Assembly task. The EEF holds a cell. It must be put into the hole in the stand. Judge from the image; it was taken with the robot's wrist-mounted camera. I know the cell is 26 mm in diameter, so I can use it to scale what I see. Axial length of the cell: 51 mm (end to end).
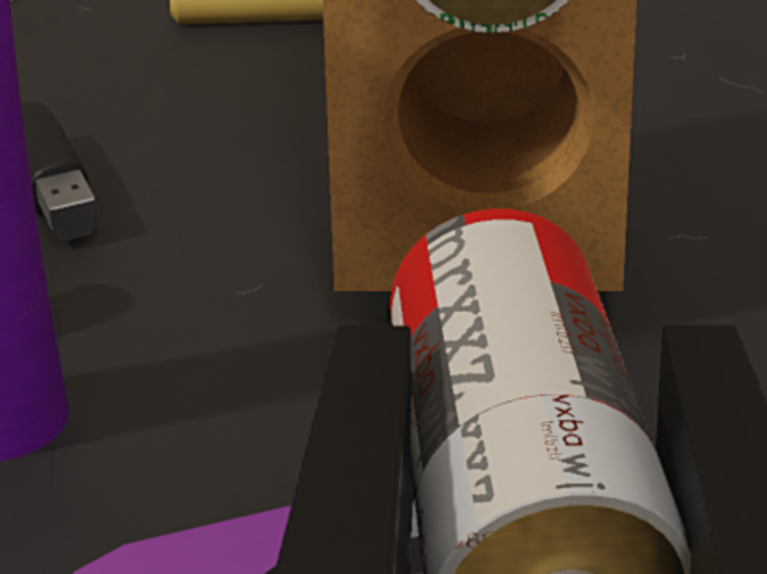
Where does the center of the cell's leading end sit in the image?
(491, 294)
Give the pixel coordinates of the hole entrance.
(488, 120)
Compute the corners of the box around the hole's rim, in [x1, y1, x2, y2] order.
[397, 37, 579, 199]
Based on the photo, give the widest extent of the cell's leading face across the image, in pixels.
201
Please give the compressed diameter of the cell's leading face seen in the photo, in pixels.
167
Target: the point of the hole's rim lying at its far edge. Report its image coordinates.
(490, 199)
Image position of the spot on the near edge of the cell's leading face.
(488, 207)
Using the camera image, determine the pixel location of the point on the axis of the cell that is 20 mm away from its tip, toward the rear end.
(515, 396)
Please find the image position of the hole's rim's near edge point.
(486, 36)
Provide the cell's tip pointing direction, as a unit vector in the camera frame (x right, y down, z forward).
[-0.12, -0.36, 0.92]
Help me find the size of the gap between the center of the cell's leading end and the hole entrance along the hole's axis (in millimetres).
36
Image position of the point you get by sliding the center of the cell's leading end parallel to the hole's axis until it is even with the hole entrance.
(487, 157)
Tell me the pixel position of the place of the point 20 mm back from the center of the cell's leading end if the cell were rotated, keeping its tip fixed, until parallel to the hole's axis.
(493, 395)
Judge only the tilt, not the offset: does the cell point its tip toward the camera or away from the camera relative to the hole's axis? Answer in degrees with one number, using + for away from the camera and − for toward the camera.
-0.9
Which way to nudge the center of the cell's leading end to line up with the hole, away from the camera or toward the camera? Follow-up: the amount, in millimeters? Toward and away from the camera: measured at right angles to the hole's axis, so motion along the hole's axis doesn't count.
6 mm toward
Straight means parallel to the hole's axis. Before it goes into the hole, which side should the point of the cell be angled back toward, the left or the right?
It should be angled back toward the right.
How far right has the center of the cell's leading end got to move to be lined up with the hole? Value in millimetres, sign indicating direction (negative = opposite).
0
